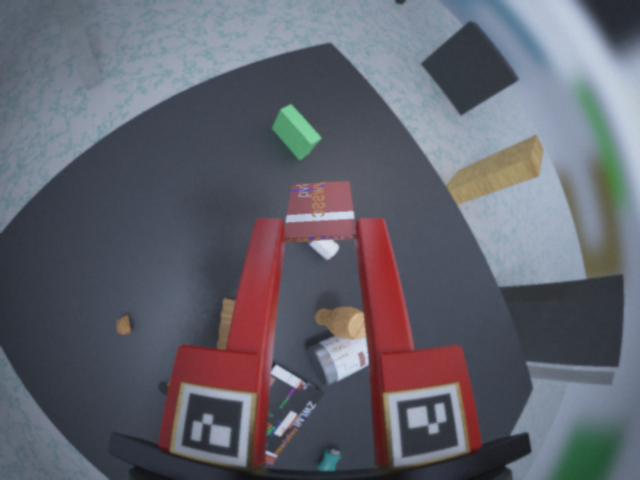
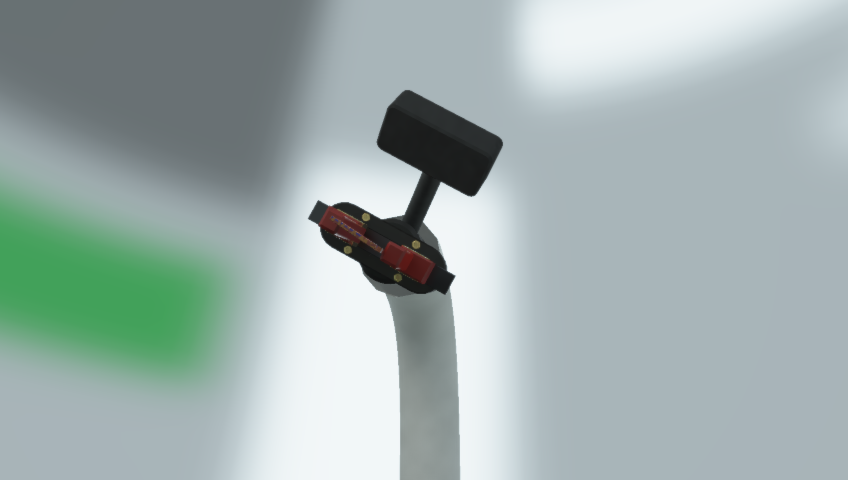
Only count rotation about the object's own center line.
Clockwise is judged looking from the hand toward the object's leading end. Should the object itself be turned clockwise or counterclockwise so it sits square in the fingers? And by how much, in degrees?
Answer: 4.9 degrees clockwise
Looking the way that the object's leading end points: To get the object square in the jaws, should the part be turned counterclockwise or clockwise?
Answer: clockwise
